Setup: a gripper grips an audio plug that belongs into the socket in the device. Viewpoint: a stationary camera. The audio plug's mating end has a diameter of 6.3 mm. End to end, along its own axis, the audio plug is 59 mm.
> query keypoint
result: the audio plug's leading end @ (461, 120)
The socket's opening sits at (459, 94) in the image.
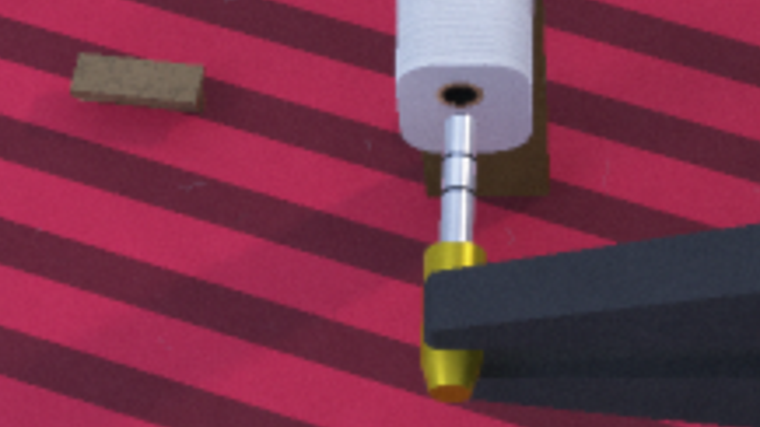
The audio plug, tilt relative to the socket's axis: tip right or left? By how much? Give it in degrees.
right, 1°
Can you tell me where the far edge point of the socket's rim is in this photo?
(459, 104)
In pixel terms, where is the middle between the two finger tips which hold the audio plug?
(424, 334)
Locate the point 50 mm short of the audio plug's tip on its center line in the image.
(451, 351)
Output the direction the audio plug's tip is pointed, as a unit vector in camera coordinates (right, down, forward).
[0.00, -0.81, 0.59]
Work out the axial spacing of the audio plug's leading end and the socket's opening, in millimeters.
6 mm
